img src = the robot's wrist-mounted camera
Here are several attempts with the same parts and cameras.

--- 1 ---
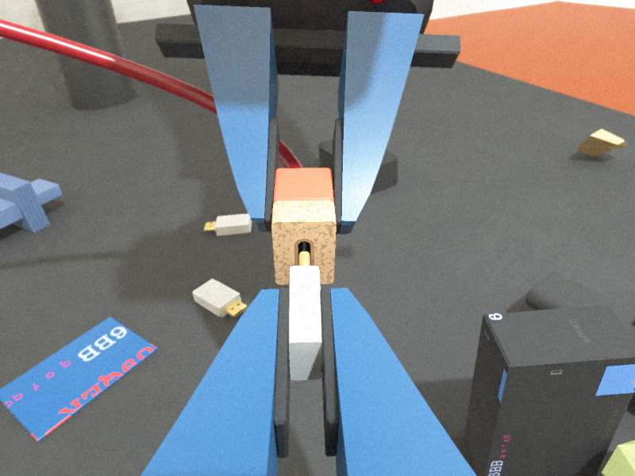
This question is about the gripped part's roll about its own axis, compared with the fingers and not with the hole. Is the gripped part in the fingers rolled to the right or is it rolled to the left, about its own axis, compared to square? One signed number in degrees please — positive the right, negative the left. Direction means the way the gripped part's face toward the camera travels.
0

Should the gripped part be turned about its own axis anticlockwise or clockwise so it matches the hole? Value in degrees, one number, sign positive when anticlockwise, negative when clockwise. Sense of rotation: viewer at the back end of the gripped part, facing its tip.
0

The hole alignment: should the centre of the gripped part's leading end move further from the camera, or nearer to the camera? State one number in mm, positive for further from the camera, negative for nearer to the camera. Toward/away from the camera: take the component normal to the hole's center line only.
0.0

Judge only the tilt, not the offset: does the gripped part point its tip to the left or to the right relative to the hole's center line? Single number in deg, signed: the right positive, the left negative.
0

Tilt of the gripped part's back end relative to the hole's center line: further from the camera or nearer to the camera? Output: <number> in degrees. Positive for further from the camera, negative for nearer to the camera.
0

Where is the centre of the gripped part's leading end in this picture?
(304, 263)

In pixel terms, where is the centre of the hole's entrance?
(304, 254)

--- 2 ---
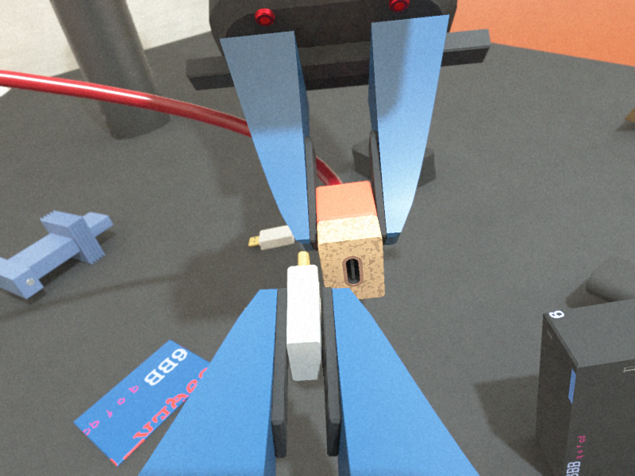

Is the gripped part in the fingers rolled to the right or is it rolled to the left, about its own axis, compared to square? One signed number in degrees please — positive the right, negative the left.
-4

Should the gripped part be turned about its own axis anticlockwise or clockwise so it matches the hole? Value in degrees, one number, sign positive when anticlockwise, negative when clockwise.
3

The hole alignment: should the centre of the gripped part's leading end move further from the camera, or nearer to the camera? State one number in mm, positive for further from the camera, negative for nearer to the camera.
4.0

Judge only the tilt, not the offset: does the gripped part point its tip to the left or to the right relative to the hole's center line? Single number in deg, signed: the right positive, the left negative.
0

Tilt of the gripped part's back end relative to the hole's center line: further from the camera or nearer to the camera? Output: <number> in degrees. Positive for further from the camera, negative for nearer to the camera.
0

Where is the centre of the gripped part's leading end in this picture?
(304, 263)

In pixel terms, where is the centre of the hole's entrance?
(353, 271)

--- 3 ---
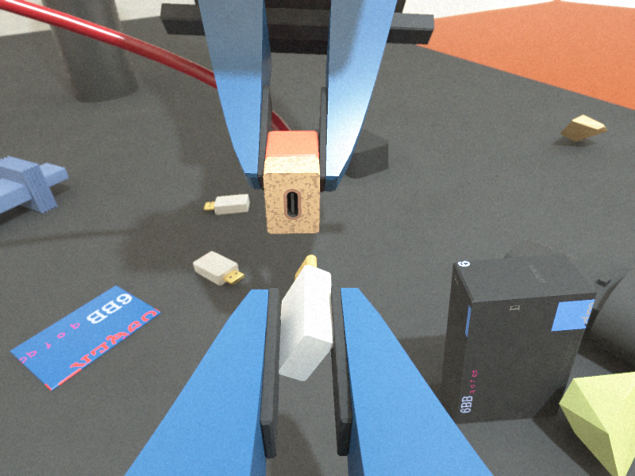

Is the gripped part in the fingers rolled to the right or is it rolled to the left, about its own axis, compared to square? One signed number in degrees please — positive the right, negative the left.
27

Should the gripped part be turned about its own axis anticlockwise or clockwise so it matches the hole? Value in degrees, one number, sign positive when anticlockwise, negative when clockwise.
27

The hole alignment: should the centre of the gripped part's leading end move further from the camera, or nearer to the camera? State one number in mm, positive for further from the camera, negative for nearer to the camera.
-1.5

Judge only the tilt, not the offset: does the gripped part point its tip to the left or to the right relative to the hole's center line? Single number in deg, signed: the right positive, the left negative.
1

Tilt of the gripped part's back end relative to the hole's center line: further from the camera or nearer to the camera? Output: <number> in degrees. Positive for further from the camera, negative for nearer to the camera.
-4

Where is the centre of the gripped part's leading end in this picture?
(305, 267)

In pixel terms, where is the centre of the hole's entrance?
(292, 204)

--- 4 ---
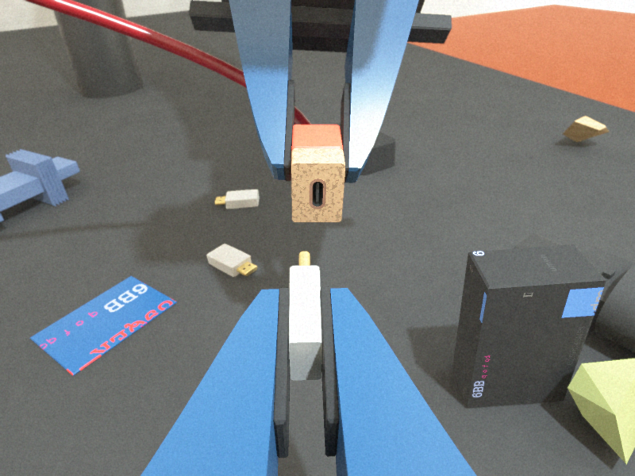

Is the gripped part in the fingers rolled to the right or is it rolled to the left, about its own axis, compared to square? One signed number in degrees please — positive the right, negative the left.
0

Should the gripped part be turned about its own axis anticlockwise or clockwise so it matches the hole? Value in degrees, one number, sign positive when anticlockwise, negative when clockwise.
-1

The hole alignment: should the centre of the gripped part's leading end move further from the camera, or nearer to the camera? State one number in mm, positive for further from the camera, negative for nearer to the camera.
0.8

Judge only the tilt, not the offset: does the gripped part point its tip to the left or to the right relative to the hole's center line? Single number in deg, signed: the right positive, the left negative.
0

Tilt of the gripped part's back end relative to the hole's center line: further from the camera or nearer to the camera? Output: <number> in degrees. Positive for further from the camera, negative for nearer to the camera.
0

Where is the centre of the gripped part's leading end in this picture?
(304, 263)

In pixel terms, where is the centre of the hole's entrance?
(317, 194)

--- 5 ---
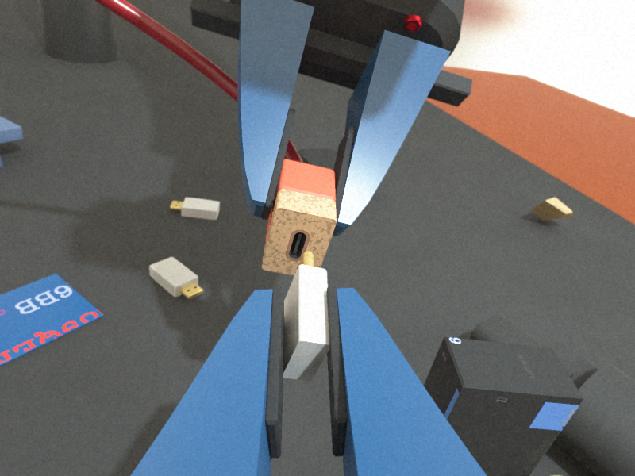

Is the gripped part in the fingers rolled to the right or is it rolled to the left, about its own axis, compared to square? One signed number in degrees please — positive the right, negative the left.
17

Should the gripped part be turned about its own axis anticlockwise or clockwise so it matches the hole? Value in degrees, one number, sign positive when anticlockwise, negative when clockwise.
3

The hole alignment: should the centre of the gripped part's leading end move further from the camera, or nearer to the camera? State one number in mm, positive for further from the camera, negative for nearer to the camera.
0.4

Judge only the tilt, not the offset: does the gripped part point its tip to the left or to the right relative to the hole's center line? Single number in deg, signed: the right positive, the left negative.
-2

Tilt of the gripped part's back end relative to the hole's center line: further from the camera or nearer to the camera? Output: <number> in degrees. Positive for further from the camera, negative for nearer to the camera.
1

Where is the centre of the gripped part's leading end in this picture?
(304, 263)

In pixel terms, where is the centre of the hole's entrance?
(297, 245)

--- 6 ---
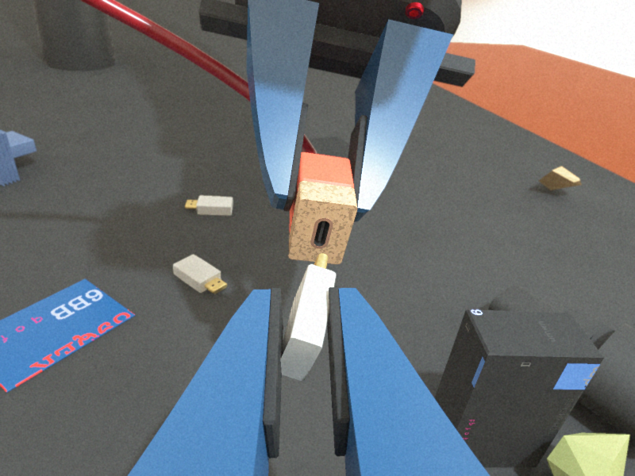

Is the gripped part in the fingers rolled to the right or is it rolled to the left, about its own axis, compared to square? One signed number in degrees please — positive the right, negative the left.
17

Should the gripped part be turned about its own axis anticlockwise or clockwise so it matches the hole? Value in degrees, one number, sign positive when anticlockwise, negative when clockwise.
7

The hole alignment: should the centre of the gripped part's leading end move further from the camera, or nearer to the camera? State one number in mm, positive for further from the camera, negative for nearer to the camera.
1.7

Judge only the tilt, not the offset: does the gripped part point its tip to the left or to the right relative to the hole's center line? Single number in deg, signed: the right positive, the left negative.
11

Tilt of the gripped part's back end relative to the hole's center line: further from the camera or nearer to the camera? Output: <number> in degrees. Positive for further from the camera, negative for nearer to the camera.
-2

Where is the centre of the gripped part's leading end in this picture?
(319, 265)

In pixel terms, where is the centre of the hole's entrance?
(321, 233)

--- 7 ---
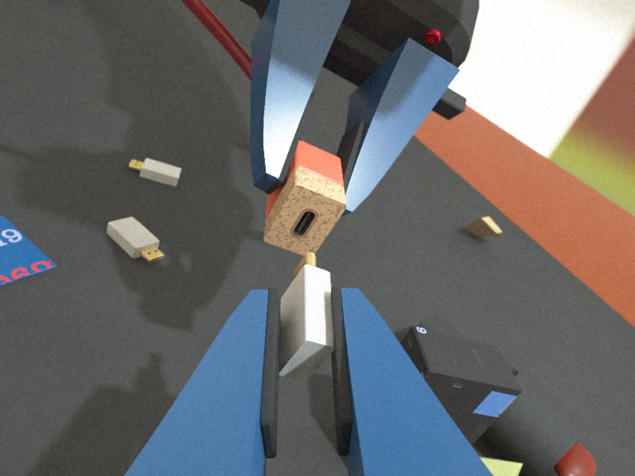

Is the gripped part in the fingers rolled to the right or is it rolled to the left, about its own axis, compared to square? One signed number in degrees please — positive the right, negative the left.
27

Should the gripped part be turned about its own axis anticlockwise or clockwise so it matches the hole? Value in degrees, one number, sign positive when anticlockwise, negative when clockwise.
0

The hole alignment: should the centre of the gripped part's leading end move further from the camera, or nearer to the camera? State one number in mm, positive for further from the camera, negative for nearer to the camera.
-0.1

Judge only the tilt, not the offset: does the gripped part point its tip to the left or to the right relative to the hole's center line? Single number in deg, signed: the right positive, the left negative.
0

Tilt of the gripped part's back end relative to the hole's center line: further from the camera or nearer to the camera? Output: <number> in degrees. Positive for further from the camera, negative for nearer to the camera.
0

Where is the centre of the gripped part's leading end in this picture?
(304, 263)

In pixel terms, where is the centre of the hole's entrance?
(304, 223)
